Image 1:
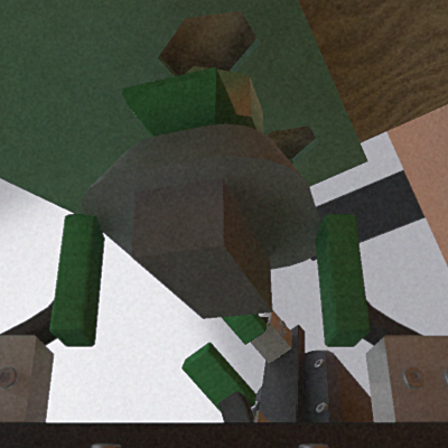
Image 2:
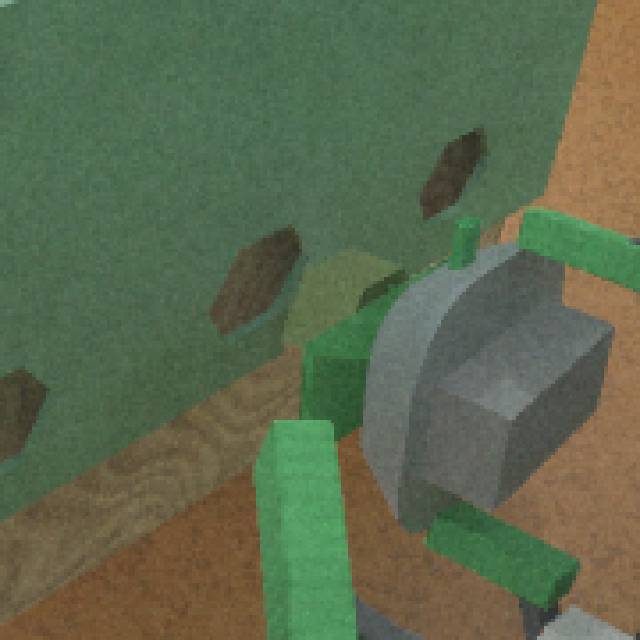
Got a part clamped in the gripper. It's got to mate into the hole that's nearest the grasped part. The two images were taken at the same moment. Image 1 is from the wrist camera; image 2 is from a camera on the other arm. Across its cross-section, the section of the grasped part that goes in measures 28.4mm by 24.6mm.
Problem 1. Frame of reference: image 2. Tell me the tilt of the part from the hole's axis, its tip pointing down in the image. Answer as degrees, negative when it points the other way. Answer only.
13
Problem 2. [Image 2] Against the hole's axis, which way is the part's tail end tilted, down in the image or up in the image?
up
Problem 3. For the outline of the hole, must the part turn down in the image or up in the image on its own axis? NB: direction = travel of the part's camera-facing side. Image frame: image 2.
down
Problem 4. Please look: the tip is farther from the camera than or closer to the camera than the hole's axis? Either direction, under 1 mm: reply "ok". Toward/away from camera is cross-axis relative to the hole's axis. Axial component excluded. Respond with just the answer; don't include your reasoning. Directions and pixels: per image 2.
closer
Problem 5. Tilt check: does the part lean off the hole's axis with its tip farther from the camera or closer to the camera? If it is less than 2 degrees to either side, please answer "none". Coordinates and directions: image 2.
farther
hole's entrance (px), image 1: (209, 50)
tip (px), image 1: (211, 100)
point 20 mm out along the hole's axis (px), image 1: (228, 108)
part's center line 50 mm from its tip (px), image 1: (211, 276)
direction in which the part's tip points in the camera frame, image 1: [0.00, -0.90, 0.43]
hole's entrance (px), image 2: (260, 284)
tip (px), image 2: (322, 312)
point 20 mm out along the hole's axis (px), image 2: (329, 338)
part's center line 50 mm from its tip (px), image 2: (545, 408)
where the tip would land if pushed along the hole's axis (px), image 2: (266, 269)
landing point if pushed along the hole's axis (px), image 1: (196, 54)
